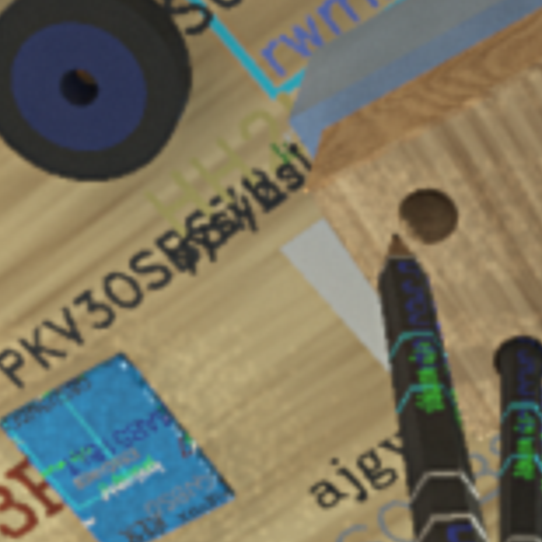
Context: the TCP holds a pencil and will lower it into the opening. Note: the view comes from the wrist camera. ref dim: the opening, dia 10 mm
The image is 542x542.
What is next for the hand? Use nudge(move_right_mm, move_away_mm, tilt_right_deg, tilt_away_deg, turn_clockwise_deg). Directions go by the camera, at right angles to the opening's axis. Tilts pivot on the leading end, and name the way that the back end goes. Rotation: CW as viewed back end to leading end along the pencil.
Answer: nudge(4.8, 5.0, -7, 6, 0)
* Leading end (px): (394,234)
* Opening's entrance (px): (428,216)
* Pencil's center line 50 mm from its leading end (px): (420,371)
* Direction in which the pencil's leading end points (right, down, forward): [-0.13, -0.41, 0.90]
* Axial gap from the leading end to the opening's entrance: 19 mm
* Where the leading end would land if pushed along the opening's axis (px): (402,184)
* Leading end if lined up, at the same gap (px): (422,268)
